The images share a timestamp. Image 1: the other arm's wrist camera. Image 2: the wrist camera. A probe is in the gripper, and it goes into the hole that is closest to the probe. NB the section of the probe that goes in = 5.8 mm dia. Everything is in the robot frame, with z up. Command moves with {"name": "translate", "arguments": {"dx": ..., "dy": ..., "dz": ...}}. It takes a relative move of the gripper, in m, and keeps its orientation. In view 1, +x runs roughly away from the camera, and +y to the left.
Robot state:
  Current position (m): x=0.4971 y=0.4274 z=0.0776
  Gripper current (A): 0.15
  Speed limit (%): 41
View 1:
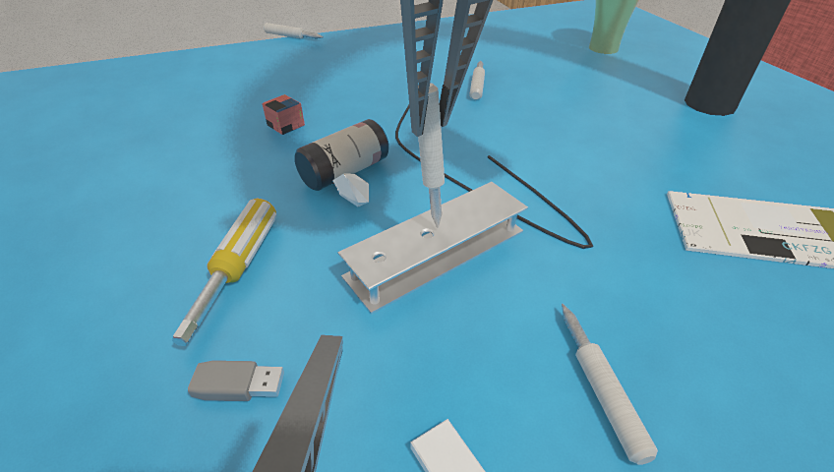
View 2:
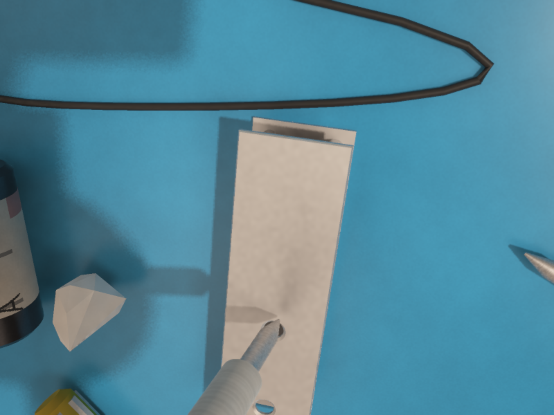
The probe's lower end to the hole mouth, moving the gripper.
{"name": "translate", "arguments": {"dx": -0.0029, "dy": 0.0053, "dz": -0.0021}}
